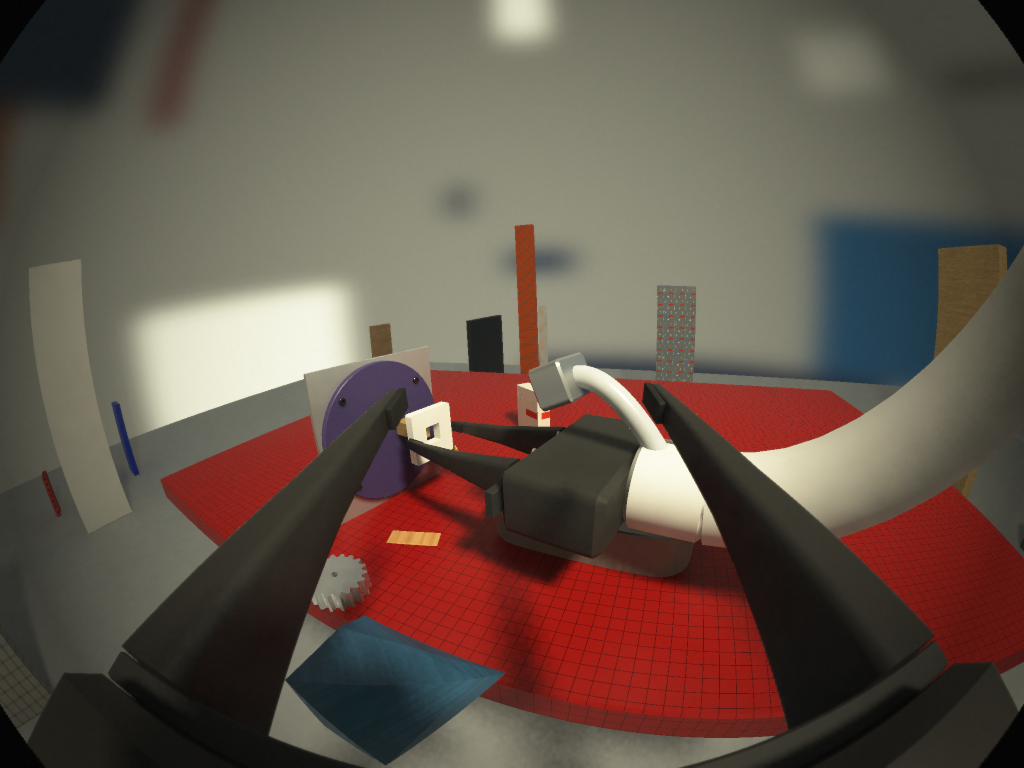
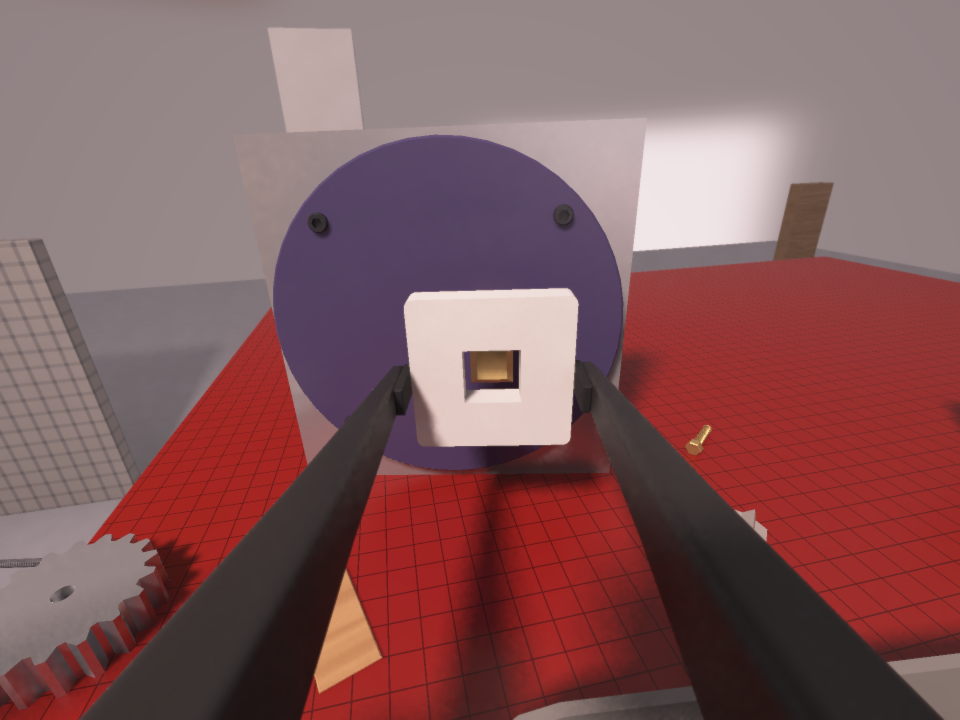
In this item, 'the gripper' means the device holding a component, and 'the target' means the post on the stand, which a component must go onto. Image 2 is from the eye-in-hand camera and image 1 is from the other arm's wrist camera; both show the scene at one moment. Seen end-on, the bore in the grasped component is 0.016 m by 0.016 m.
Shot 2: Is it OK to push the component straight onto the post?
Yes. It's lined up and straight, so push it straight on.
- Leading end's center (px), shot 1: [427, 432]
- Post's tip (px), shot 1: [426, 432]
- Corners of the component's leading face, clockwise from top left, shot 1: [404, 414], [442, 401], [447, 446], [411, 464]
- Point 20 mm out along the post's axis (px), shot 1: [441, 437]
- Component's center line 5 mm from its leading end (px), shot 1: [431, 433]
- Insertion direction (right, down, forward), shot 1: [-0.82, -0.11, 0.56]
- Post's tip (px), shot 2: [491, 366]
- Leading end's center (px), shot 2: [491, 365]
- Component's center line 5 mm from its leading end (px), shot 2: [491, 372]
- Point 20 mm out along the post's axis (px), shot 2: [492, 398]
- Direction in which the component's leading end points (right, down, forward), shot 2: [0.02, -0.40, 0.91]
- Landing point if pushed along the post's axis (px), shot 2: [491, 362]
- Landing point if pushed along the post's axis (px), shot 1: [425, 431]

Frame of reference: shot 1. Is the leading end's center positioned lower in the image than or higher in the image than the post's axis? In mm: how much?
1 mm higher
